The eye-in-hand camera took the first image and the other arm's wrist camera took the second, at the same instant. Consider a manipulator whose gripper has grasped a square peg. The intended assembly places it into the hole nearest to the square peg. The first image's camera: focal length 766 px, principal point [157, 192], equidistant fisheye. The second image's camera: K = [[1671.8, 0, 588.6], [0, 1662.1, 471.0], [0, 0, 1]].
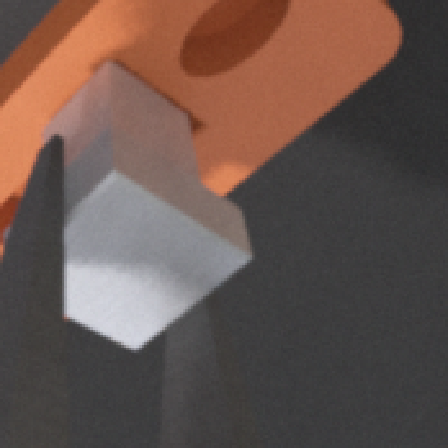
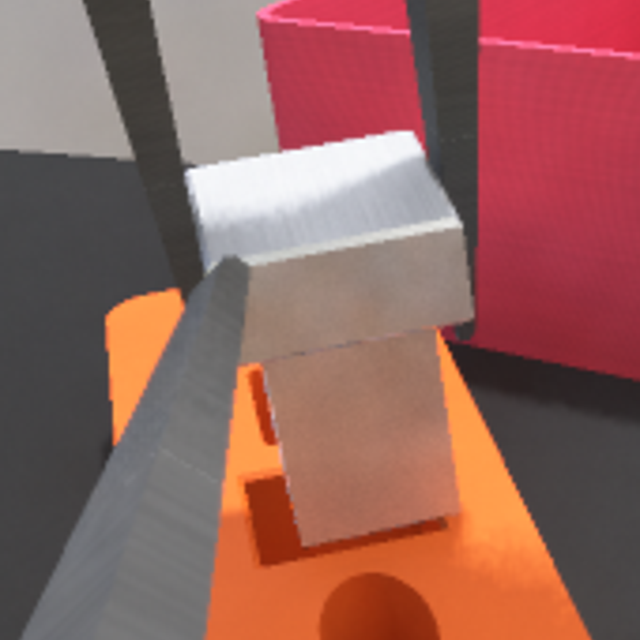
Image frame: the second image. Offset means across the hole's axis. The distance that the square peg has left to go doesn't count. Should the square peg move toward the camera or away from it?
away
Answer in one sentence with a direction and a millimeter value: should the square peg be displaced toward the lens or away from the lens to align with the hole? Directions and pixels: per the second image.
It should be displaced 2.1 mm away from the lens.
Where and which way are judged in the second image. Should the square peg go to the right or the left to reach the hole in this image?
The left
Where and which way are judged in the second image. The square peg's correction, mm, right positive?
-5.2 mm
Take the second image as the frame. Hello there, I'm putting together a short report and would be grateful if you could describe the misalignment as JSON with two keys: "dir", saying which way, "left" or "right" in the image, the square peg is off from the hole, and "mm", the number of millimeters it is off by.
{"dir": "right", "mm": 5.2}
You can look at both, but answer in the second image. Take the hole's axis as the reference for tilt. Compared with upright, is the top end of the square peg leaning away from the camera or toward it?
toward
